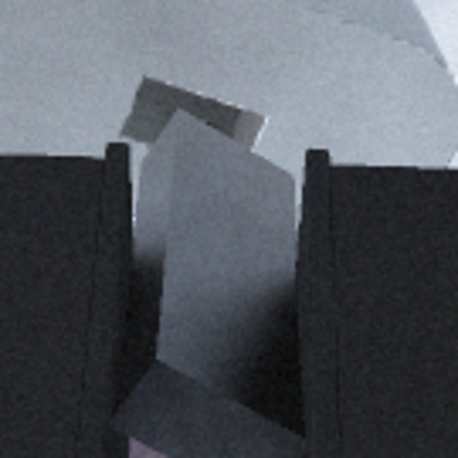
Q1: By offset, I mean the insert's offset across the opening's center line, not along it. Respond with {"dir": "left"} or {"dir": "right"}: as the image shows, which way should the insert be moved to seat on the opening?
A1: {"dir": "left"}
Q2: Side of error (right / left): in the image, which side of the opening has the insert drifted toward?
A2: Right
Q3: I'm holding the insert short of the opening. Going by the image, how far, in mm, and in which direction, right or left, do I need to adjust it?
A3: 1.4 mm, left
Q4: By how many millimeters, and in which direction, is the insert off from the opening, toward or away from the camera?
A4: 0.9 mm toward the camera
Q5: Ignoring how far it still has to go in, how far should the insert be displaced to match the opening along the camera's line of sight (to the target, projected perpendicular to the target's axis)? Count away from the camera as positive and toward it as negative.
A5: +0.9 mm
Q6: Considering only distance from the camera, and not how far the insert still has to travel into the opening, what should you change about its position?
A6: Move it farther from the camera
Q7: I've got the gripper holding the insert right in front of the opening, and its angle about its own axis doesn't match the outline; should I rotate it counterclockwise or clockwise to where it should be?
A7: Rotate it 11.0° counterclockwise.
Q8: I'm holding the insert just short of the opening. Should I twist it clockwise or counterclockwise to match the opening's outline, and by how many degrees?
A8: Counterclockwise, 11.0 degrees.
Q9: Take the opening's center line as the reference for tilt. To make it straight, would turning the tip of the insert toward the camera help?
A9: Yes
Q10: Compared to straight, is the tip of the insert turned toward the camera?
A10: No
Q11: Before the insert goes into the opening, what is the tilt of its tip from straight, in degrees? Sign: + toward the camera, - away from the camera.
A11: -2.3°
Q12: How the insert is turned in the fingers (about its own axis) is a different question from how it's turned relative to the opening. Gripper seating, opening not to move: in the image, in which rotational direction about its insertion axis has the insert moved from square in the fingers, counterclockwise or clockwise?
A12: Clockwise
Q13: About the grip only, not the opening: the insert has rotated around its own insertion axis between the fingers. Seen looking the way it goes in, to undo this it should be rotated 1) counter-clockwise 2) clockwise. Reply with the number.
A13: 1
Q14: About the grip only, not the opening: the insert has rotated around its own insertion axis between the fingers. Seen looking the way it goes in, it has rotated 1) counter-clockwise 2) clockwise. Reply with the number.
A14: 2
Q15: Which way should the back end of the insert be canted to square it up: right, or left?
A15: It should be canted right.
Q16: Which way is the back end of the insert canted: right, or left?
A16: It's canted left.
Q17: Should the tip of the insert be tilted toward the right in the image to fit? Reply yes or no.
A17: no
